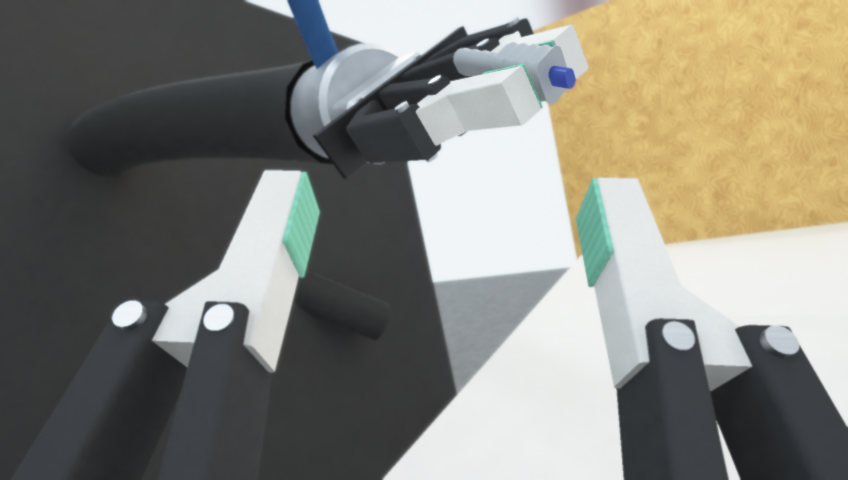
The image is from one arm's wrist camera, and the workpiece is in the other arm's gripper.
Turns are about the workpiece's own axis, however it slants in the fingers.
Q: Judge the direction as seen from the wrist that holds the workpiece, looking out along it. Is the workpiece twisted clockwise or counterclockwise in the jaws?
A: clockwise
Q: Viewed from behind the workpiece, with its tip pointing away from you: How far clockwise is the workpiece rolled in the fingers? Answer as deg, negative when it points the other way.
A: 9
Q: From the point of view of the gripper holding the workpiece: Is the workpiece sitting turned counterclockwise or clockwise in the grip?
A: clockwise
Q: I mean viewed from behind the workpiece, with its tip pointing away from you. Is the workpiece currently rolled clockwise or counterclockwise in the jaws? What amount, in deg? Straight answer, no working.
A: 9° clockwise
